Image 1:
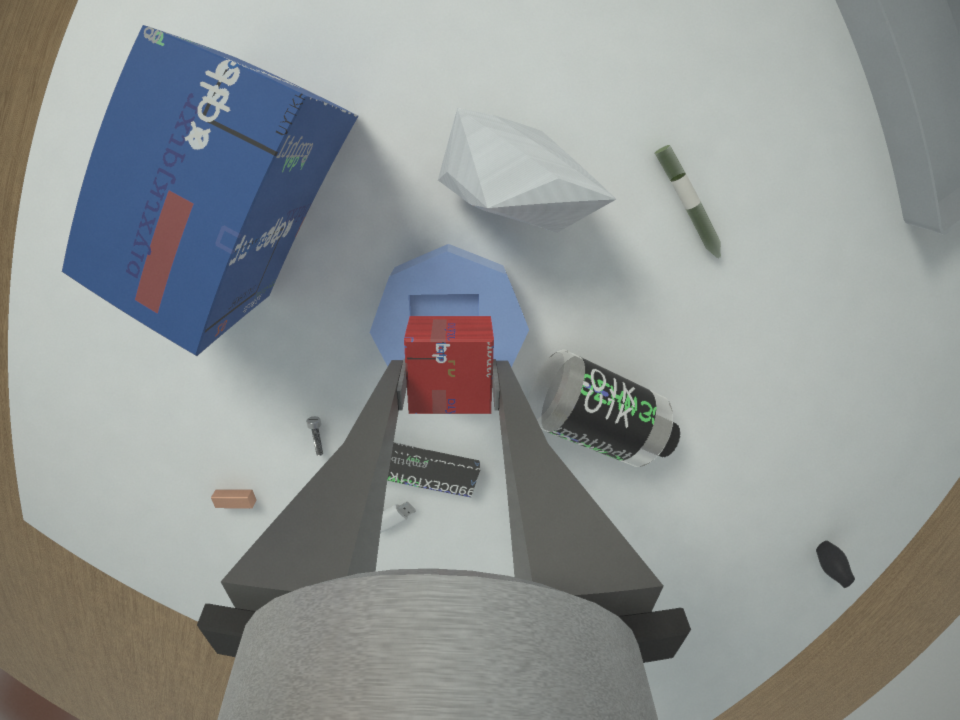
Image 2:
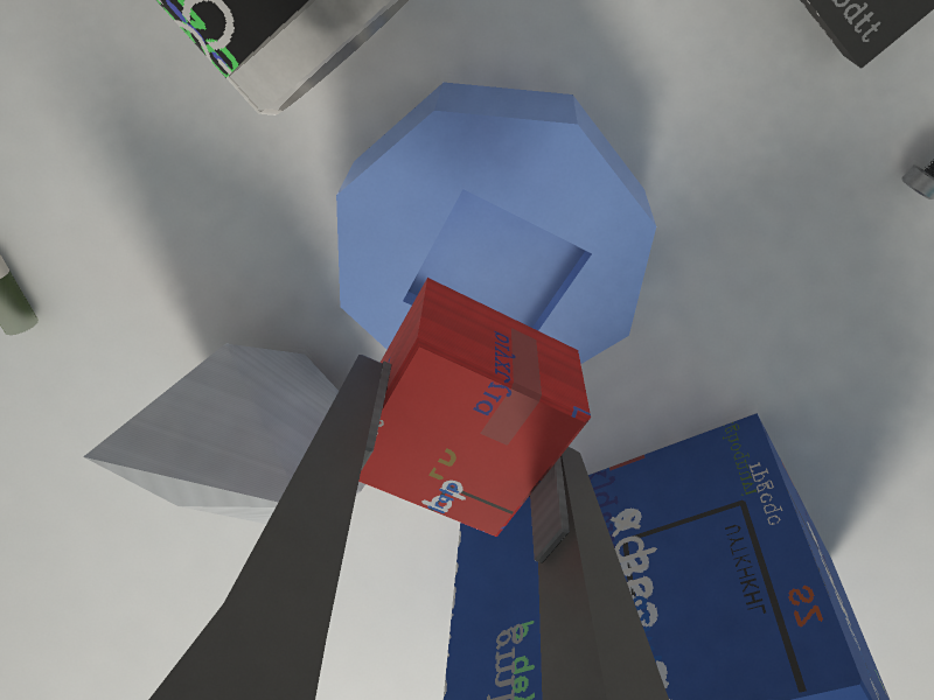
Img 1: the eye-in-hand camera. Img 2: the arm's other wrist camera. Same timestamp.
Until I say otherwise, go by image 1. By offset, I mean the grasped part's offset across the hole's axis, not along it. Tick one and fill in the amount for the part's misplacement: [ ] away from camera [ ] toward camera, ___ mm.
Toward camera, 2.7 mm
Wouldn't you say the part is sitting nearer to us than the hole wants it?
Yes
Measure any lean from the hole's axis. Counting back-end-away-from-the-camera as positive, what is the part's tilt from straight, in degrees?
4 degrees
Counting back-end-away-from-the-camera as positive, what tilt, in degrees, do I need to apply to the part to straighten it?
-4 degrees
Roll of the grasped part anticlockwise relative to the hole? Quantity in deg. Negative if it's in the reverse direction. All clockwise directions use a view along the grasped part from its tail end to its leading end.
-1
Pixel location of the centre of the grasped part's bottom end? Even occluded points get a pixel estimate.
(450, 351)
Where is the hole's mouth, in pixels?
(444, 327)
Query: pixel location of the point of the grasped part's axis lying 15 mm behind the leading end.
(449, 371)
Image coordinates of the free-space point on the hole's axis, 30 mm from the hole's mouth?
(442, 355)
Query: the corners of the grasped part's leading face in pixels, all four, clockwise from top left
(412, 316), (488, 317), (486, 383), (415, 383)
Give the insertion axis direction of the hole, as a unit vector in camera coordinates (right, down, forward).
[-0.04, -0.40, 0.92]
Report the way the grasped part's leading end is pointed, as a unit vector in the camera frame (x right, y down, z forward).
[-0.03, -0.47, 0.88]
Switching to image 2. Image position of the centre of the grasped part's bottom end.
(464, 374)
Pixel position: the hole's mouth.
(494, 278)
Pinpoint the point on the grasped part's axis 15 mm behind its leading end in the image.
(461, 428)
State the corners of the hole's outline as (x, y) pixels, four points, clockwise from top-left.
(463, 189), (592, 253), (521, 355), (402, 301)
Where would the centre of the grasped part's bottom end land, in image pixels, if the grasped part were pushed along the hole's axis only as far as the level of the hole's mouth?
(475, 280)
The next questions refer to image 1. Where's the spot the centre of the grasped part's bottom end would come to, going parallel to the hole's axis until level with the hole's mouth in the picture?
(451, 322)
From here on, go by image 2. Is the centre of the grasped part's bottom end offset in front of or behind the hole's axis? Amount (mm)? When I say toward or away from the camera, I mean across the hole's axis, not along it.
1.0 mm behind
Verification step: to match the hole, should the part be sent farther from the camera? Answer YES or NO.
NO
